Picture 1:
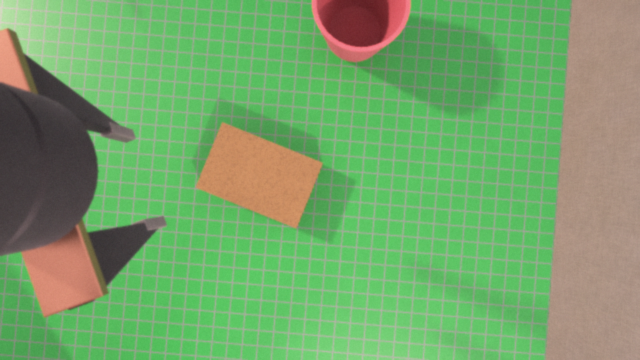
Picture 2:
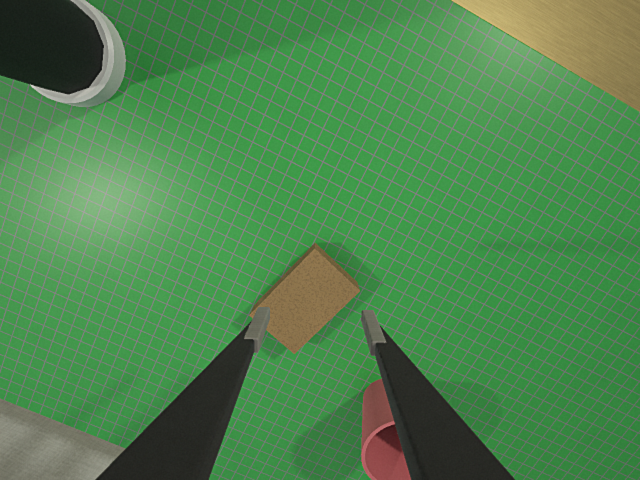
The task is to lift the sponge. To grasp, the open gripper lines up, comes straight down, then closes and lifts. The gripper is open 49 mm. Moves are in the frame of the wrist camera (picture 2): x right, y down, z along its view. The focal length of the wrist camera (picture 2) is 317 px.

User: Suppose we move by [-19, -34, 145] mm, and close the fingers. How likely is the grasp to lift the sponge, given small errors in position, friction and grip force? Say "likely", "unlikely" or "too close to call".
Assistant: unlikely
